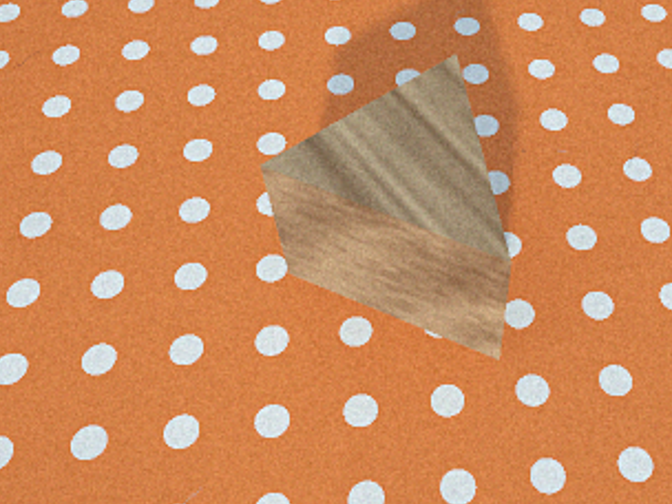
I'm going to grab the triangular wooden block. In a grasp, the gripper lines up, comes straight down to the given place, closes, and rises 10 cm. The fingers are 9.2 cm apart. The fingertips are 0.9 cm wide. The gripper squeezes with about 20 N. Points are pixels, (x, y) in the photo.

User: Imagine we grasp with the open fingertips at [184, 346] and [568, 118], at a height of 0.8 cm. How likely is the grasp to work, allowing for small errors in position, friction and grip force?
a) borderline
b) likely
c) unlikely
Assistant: a
